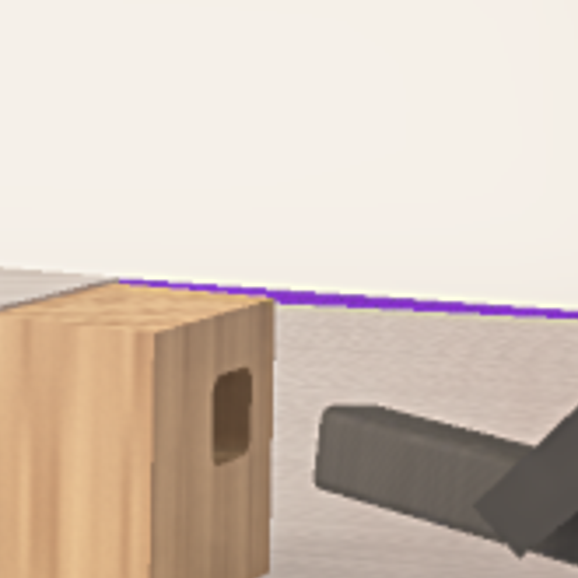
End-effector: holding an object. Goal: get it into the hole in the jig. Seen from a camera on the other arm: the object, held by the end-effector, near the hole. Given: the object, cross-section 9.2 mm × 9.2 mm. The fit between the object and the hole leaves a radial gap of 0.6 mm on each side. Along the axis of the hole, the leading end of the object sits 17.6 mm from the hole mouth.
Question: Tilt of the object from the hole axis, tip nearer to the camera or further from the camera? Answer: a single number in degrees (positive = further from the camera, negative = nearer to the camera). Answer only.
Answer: 21

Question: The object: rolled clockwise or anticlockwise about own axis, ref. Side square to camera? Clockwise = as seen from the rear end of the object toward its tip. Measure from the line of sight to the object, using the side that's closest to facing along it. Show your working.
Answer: Across its tip, its midline runs from (342, 488) to (351, 404)
Square to the camera, that would run from (335, 487) to (358, 405)
So it's rolled about 13° anticlockwise
=> anticlockwise

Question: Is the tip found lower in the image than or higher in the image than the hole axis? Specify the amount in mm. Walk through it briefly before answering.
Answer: Tip at (346, 446), hole at (231, 415)
Gap along the axis ≈ 17.6 mm
Pushed straight in, it lands at (199, 429)
Its miss has a component of 17.0 px toward the bottom of the picture
Scale that way ≈ 8.96 px/mm
Offset = 17.0 / 8.96 = 1.9 mm
=> 1.9 mm lower

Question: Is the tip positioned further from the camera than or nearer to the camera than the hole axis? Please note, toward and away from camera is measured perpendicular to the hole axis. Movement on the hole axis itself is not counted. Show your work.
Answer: Tip at (346, 446), hole at (231, 415)
Gap along the axis ≈ 17.6 mm
Pushed straight in, it lands at (199, 429)
Its miss has a component of 30.9 px nearer to the camera
Scale that way ≈ 3.78 px/mm
Offset = 30.9 / 3.78 = 8.2 mm
=> nearer

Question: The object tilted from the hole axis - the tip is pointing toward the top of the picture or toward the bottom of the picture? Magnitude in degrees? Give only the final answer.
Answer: 6° up

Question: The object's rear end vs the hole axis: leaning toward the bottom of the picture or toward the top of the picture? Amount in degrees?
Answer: 6° down

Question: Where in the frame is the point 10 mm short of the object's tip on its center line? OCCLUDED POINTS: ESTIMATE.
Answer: (415, 465)

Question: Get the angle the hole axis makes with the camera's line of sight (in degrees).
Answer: 65

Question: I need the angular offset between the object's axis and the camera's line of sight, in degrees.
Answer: 47

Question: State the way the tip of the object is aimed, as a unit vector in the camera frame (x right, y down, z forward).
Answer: [-0.63, -0.13, 0.76]

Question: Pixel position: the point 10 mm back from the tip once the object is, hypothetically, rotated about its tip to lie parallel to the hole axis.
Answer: (434, 456)

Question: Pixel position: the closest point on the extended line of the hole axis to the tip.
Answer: (376, 432)

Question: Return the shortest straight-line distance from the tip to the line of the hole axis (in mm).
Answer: 8.4
